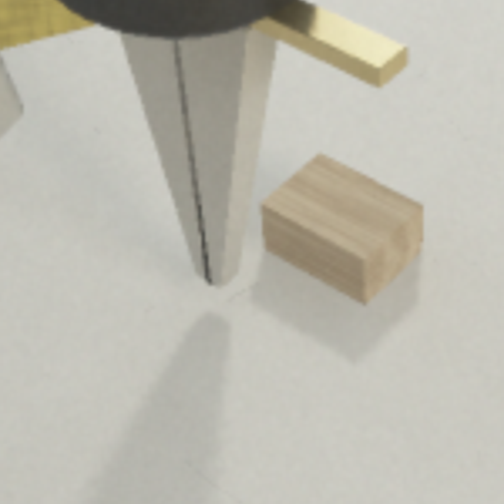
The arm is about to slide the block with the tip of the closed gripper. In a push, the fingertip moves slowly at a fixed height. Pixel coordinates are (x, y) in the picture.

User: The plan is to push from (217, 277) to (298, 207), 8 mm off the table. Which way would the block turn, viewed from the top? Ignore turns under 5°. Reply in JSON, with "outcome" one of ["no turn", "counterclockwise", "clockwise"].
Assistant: {"outcome": "clockwise"}
